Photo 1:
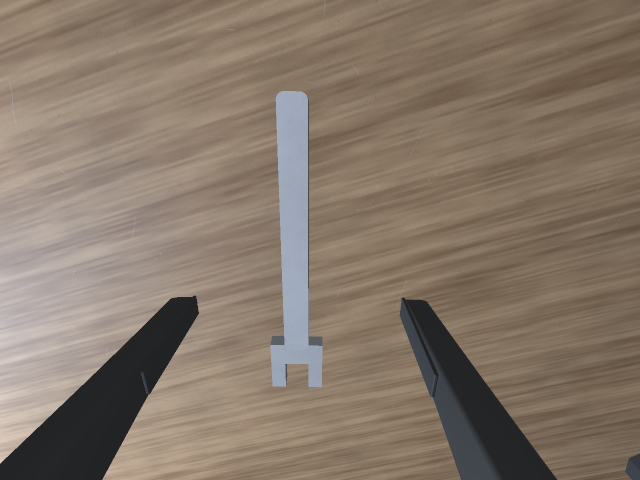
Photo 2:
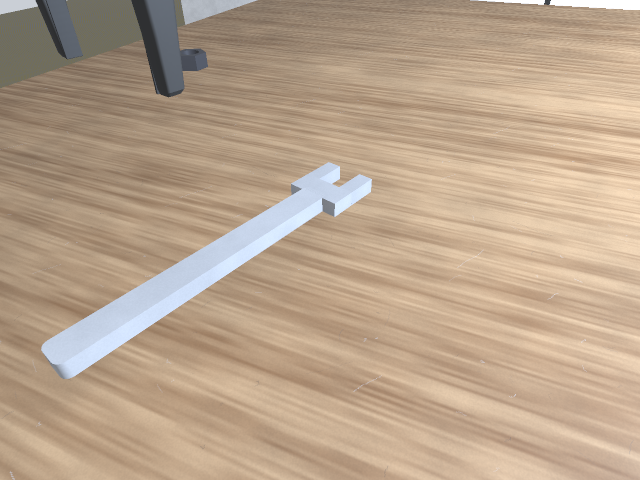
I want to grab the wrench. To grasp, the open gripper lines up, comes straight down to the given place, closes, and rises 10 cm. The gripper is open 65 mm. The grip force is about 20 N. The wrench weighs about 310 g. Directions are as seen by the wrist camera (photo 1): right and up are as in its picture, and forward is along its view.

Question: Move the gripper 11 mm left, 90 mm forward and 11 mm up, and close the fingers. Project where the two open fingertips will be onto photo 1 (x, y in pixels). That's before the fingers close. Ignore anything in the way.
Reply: (237, 256) and (344, 257)

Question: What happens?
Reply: The fingers miss it, and close on air.

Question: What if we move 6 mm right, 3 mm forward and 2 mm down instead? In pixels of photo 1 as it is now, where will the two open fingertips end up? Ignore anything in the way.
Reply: (218, 307) and (415, 309)

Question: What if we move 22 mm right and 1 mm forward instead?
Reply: (266, 303) and (467, 305)

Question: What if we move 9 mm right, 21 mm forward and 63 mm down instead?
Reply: (240, 457) and (409, 459)

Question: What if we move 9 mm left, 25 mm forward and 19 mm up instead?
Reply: (199, 243) and (361, 245)

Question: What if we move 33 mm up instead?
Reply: (197, 202) and (400, 204)

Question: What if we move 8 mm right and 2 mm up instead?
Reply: (223, 299) and (425, 301)

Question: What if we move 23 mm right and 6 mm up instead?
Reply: (270, 286) and (473, 288)

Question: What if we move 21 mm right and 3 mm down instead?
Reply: (264, 313) and (466, 315)
